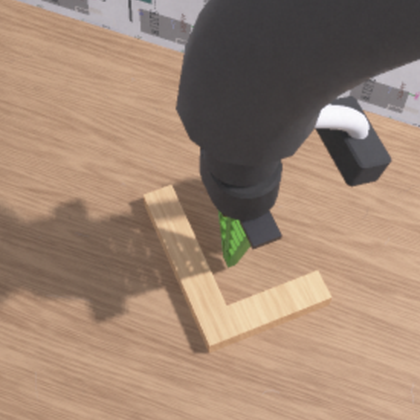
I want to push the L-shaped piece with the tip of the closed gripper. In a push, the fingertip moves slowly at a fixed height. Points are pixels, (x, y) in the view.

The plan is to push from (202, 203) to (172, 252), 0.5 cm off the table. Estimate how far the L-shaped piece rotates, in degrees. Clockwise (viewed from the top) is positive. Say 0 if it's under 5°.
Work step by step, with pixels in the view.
In the view, it goes mostly down.
The center of mass is at (221, 280).
The push's line passes left of the center of mass.
Pushing down, left of the center of mass, turns it counterclockwise.
Answer: -17
